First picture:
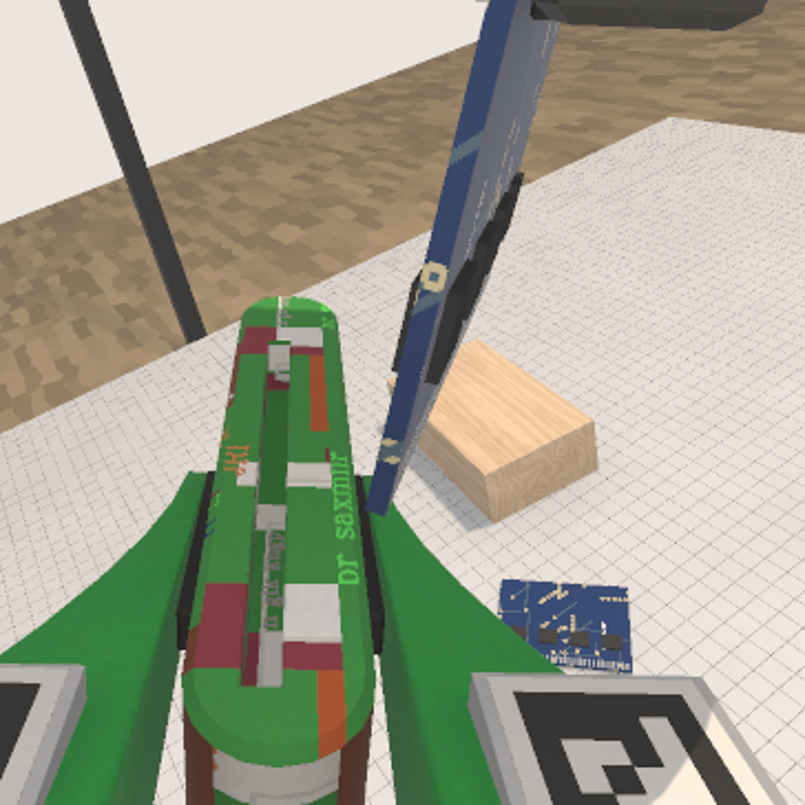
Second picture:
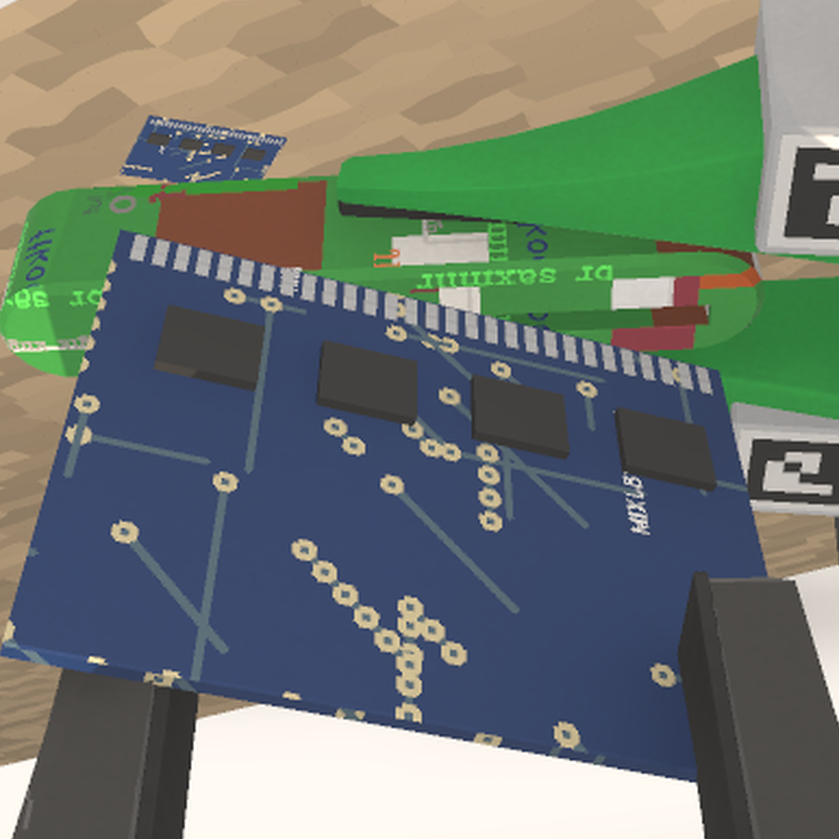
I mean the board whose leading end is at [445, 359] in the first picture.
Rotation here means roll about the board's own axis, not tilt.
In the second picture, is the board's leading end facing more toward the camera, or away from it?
Away
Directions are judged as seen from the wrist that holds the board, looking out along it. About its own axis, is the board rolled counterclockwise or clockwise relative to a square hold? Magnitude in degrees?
Clockwise, 18°
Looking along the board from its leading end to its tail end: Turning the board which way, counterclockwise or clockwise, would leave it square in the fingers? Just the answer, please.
Clockwise
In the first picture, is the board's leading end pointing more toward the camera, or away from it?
Away
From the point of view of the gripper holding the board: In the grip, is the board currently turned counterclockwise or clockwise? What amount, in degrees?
Clockwise, 18°
